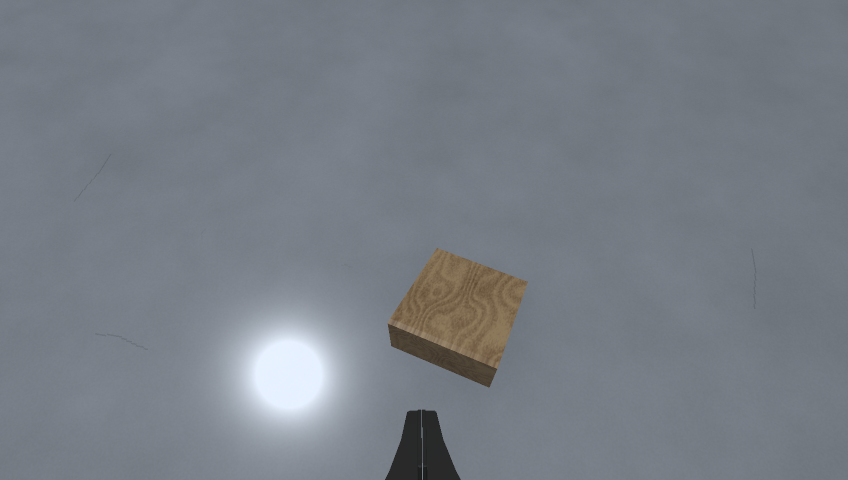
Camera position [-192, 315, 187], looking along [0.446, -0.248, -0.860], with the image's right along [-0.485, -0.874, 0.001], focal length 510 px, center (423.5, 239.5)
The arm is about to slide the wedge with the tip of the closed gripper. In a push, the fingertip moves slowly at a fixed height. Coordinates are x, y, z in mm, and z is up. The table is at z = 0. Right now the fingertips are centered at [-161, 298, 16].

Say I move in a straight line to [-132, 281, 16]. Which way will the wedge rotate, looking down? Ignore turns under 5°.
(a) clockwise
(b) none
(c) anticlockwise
a

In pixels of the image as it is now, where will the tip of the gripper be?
[423, 318]

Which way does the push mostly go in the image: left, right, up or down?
up

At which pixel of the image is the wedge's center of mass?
[456, 319]

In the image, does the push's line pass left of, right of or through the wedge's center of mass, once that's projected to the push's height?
Left of it

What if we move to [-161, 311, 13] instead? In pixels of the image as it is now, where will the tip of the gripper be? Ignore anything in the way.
[385, 438]

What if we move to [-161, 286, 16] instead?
[454, 397]

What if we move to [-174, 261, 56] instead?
[571, 358]

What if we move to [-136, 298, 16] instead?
[387, 350]
